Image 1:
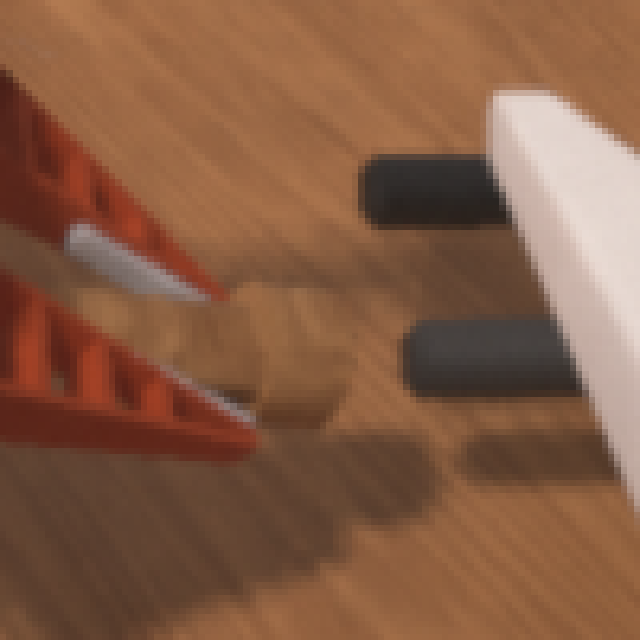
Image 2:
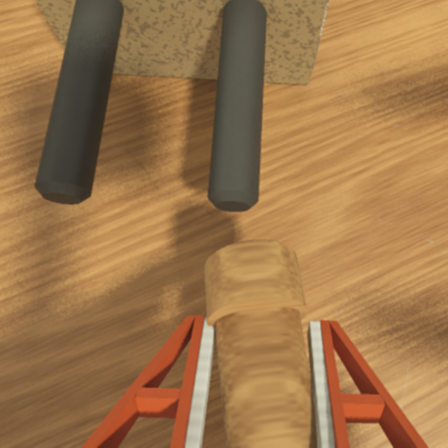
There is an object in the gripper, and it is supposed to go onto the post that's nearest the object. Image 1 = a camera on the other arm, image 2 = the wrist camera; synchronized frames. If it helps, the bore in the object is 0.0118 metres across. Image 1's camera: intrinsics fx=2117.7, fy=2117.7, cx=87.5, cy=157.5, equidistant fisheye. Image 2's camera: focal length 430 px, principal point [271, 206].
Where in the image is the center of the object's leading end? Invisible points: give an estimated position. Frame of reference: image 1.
[320, 361]
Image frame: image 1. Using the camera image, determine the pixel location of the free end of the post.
[406, 360]
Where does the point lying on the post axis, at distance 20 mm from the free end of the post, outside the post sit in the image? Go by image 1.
[265, 362]
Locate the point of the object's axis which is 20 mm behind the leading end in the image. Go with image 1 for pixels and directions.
[188, 346]
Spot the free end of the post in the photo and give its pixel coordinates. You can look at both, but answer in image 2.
[232, 206]
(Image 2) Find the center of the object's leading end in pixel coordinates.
[251, 263]
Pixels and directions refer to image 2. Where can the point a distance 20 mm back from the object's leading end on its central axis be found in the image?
[263, 363]
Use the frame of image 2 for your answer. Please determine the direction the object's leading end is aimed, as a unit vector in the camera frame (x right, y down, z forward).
[-0.14, -0.80, 0.58]
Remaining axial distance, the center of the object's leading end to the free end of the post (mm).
13.5 mm
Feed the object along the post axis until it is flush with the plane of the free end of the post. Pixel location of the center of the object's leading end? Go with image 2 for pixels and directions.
[254, 200]
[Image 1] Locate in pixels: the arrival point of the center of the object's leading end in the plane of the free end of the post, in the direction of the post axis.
[417, 359]
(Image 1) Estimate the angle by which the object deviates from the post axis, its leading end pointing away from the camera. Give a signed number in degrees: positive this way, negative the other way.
19
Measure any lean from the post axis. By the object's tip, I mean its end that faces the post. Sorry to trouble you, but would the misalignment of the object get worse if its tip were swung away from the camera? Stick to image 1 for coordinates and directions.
Yes
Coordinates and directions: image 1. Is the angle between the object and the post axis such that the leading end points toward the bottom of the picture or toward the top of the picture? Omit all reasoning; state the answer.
down
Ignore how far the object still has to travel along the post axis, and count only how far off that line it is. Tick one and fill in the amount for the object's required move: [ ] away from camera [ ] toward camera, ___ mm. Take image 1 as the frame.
Away from camera, 6.6 mm
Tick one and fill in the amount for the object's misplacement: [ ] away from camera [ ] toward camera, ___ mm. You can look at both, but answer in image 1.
Toward camera, 6.6 mm
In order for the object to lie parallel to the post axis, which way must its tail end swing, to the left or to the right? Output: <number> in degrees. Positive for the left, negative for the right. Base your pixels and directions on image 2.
8
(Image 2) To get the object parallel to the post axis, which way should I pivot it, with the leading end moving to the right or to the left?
right
